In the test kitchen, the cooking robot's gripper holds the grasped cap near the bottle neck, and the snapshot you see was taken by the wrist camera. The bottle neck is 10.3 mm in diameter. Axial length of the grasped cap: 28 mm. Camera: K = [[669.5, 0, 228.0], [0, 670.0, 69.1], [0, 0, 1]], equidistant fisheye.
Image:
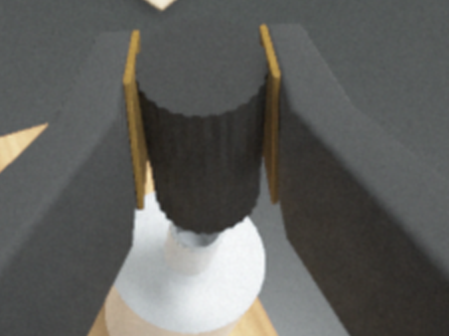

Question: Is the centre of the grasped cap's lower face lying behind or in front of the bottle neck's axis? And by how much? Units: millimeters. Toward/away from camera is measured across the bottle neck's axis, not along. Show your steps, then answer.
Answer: Leading end at (206, 188), bottle neck at (198, 226)
Gap along the axis ≈ 21.6 mm
Pushed straight on, it lands at (188, 242)
Its miss has a component of 17.9 px toward the viewer
Scale that way ≈ 5.03 px/mm
Offset = 17.9 / 5.03 = 3.6 mm
Answer: 3.6 mm in front
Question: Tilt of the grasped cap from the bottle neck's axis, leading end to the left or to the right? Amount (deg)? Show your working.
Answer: Leading end at (206, 188)
20 mm back along its center line: (202, 105)
If it were straight, that would be at (230, 117)
The difference has a component of 30.7 px to the left
At about 7.91 px/mm, that's 30.7 / 7.91 = 3.9 mm
Its top leans asin(3.9 / 20) = 11° that way, so its leading end points to the right
Answer: 11° right
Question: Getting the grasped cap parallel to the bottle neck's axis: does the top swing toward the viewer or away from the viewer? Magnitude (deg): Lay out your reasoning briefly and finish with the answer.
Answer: Leading end at (206, 188)
20 mm back along its center line: (202, 105)
If it were straight, that would be at (230, 117)
The difference has a component of 4.3 px away from the viewer
At about 6.51 px/mm, that's 4.3 / 6.51 = 0.7 mm
Its top leans asin(0.7 / 20) = 2° that way, so its leading end points toward the viewer
Answer: 2° toward
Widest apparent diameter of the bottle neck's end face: 57 px
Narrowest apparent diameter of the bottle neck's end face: 51 px
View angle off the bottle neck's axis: 25°
